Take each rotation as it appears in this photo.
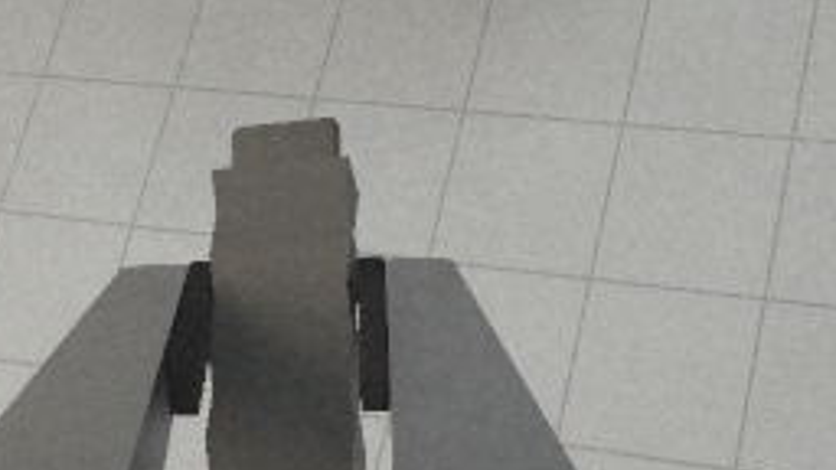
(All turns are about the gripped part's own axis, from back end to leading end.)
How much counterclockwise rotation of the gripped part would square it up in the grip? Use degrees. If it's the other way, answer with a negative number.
-7
